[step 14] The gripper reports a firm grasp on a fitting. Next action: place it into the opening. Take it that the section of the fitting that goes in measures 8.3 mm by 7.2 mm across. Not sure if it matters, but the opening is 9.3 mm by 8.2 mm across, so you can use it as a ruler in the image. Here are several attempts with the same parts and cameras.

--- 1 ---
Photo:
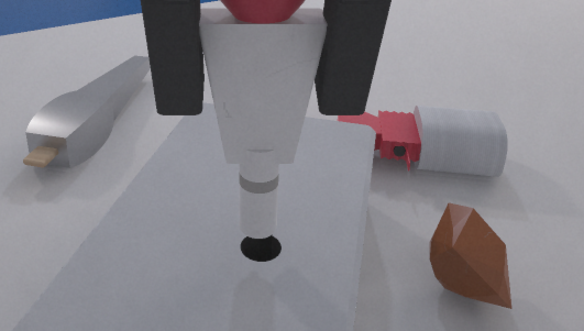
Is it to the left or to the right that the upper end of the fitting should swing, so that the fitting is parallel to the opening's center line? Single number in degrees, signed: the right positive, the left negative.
0.0
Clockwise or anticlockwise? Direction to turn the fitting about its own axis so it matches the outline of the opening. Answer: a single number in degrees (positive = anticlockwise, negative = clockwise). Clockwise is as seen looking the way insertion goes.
-16.5
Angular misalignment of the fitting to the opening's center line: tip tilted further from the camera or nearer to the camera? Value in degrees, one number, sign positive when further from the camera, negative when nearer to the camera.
0.0

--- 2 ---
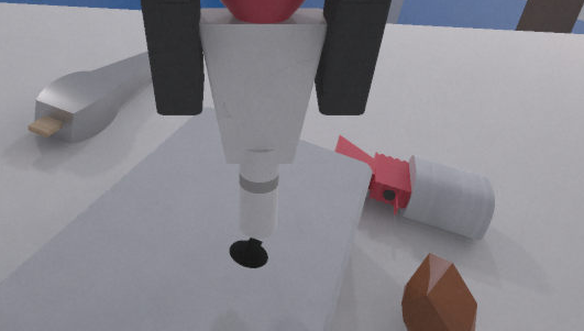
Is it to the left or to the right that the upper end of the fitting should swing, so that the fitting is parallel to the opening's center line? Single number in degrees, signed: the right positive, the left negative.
10.9
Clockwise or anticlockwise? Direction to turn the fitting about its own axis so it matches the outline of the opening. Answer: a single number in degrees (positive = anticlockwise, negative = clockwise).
-21.0
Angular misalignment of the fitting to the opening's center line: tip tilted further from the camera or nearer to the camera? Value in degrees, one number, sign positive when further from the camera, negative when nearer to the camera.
3.8

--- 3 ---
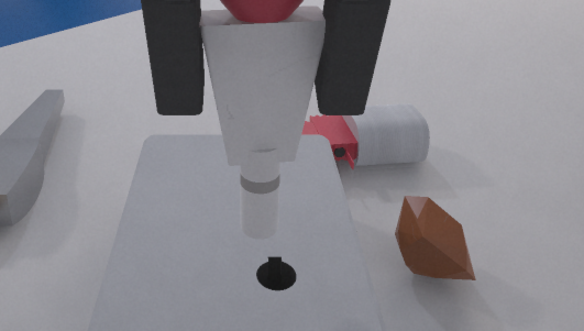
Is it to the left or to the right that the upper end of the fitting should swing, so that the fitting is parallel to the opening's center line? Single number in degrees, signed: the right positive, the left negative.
0.5
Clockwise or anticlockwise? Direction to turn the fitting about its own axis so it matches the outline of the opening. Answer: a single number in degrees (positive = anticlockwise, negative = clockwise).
-7.0
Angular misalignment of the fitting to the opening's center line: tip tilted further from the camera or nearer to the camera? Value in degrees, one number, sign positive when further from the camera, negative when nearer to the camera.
-0.4

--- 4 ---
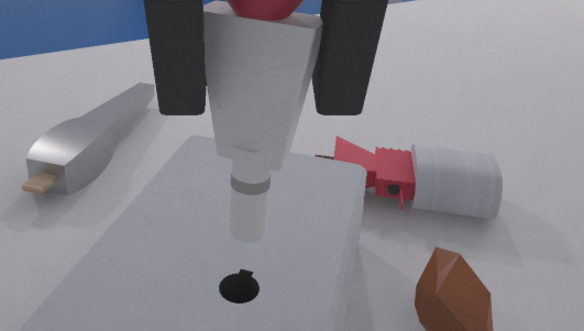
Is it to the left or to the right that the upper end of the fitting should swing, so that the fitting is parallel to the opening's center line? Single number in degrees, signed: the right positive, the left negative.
-2.1
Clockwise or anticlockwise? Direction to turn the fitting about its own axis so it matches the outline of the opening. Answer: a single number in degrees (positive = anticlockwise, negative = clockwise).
5.1
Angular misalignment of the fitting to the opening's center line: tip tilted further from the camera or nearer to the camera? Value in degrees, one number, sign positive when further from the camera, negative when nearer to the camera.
-1.4

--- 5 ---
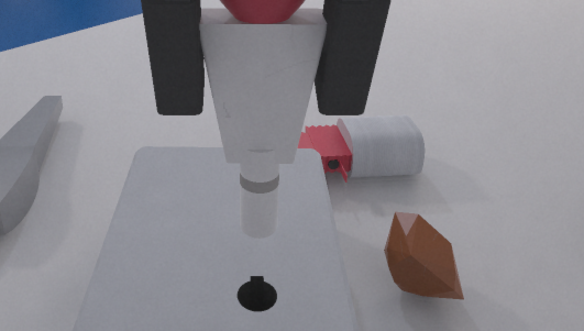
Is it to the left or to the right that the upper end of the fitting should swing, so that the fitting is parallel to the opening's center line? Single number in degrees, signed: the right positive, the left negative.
0.2
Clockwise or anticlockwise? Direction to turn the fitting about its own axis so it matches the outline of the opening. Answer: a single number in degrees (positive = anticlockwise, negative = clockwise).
0.0
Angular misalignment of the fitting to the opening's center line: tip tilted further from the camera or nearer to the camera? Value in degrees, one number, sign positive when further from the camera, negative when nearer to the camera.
0.0

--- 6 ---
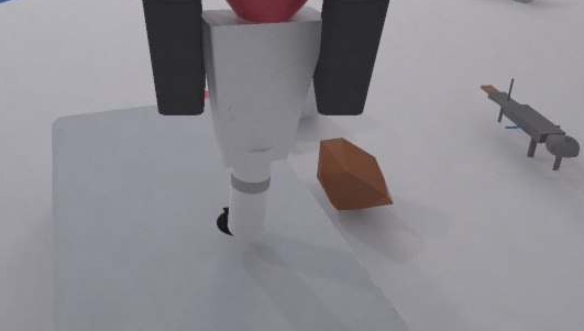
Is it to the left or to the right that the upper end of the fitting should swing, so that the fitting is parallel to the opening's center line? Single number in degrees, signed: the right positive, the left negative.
-2.4
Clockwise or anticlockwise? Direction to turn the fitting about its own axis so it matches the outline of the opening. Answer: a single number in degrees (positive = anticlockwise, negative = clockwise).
-2.3
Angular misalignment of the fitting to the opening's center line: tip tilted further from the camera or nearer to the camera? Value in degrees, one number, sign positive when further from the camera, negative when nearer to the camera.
-0.7

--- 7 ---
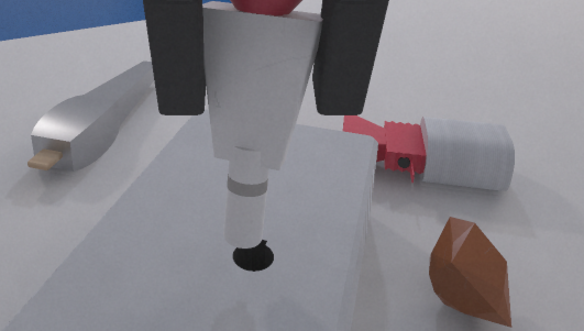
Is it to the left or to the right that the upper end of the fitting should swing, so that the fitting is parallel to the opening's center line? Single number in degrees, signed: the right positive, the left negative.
-3.8
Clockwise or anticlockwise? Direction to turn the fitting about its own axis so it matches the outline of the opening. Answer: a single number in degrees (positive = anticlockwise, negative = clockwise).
-0.9
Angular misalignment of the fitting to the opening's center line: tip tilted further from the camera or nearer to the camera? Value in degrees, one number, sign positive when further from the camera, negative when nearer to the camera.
-8.0

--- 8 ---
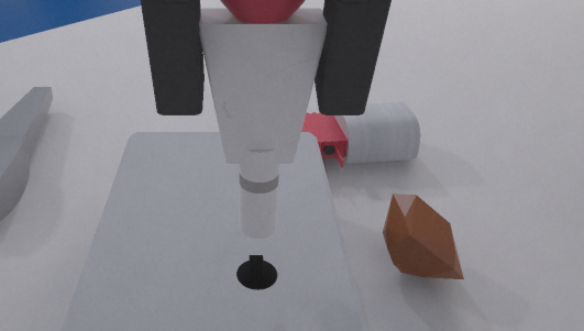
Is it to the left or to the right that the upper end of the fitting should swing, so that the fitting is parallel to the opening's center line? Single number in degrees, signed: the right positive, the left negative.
0.0
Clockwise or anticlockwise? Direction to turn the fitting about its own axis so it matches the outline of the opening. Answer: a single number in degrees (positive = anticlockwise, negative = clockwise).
0.0
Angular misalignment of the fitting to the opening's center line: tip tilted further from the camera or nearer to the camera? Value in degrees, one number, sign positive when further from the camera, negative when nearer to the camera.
0.0
